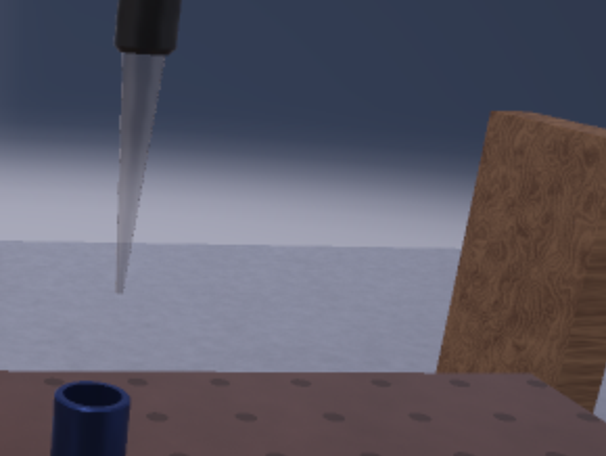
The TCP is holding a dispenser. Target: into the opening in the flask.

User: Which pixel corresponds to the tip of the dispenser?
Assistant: [119, 293]

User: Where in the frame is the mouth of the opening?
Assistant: [92, 394]

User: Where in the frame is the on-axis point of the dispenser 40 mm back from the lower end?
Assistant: [143, 60]

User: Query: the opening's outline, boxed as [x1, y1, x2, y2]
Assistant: [62, 383, 122, 406]

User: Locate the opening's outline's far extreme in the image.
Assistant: [93, 383]

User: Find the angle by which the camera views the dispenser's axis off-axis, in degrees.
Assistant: 74°

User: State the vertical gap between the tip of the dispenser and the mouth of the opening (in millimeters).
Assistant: 22 mm

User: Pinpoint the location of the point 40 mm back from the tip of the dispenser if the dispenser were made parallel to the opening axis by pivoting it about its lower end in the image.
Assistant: [139, 61]

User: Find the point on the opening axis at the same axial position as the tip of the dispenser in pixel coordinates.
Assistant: [101, 286]

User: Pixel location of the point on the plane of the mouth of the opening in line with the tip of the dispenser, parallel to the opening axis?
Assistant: [109, 403]

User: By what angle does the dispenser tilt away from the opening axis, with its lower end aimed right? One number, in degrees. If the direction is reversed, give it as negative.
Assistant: -1

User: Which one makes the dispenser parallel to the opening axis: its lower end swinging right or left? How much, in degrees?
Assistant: Right, 1°

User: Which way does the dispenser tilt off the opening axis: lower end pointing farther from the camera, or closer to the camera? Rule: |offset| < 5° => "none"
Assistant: none

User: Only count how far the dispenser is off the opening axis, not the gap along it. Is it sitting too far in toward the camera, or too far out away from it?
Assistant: Too far in toward the camera
